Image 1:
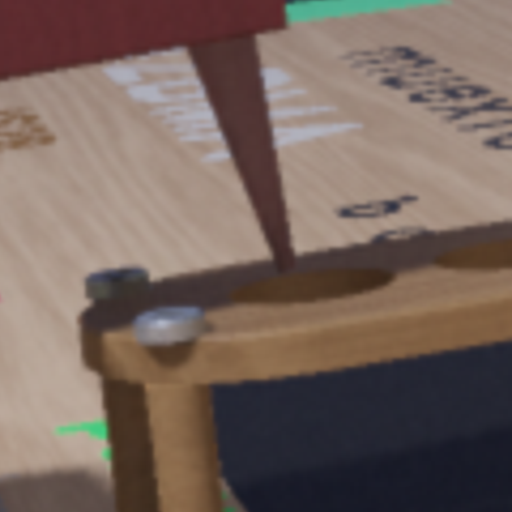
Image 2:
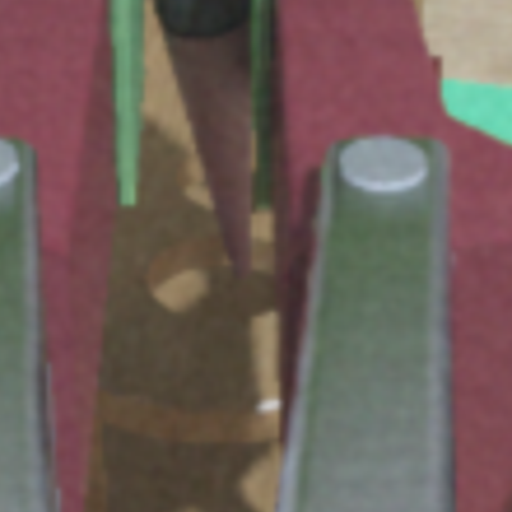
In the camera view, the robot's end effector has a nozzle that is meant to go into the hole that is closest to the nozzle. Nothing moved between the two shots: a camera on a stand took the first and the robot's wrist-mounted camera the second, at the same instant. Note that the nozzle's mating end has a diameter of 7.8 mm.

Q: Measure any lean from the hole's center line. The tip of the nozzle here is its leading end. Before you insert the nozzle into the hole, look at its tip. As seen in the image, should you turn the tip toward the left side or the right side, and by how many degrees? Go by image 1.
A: The left side, 10 degrees

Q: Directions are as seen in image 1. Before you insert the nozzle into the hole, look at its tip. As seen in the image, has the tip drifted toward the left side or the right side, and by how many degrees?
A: The right side, 10 degrees

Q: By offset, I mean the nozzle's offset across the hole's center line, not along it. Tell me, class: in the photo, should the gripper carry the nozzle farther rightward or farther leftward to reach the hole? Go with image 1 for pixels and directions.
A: It should carry it farther rightward.

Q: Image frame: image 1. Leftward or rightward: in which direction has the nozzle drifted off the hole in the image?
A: Leftward

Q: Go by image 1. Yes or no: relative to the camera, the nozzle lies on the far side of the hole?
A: No
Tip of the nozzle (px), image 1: [287, 269]
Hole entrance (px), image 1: [312, 286]
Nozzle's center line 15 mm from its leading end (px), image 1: [237, 96]
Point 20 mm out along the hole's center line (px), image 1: [285, 50]
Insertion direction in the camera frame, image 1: [0.11, 0.99, 0.11]
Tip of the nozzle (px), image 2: [241, 272]
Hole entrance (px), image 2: [225, 275]
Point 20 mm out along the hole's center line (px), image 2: [224, 84]
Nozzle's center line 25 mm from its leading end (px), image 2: [209, 46]
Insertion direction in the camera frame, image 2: [0.00, 0.93, 0.36]
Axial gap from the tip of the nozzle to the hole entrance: 2 mm
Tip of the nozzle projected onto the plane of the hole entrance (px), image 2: [241, 291]
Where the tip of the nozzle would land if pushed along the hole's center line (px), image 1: [290, 293]
